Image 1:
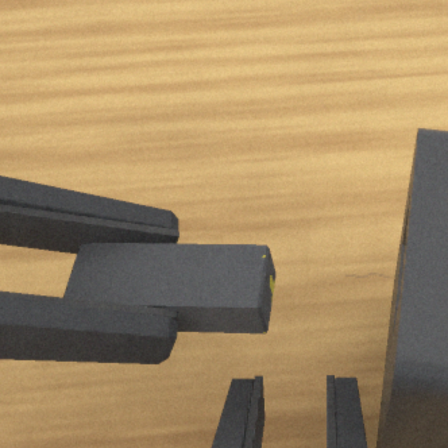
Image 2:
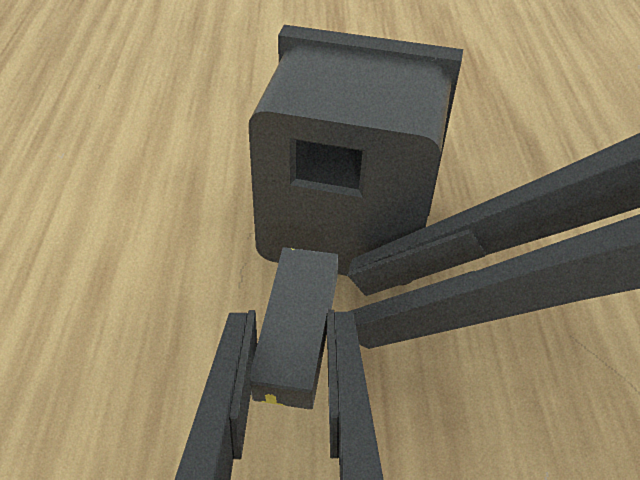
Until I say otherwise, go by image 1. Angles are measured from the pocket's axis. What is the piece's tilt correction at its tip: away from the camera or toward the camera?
The tip needs 3° away from the camera.
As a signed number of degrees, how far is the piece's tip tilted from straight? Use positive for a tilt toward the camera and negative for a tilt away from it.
+3°
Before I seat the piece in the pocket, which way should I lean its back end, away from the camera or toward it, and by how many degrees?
Toward the camera, by 3 degrees.
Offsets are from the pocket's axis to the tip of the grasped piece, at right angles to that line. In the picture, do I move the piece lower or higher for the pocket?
Move it higher in the picture.
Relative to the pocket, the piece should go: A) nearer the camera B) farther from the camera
A
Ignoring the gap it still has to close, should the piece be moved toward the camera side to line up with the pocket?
Yes
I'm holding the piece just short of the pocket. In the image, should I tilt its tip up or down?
Down
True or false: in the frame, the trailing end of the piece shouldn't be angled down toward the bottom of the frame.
True
